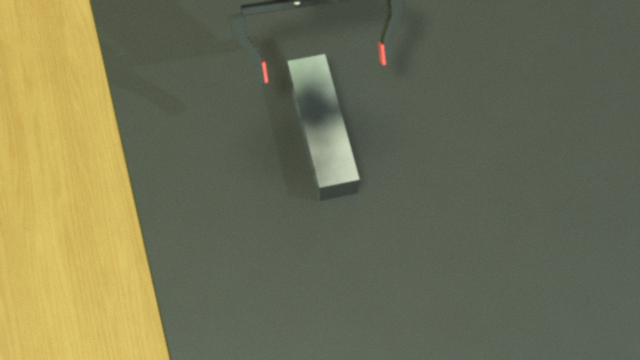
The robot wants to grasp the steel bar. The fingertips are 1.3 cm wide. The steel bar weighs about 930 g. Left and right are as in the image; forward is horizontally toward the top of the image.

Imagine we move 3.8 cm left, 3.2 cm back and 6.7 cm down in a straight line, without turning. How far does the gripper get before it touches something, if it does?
About 6.7 cm
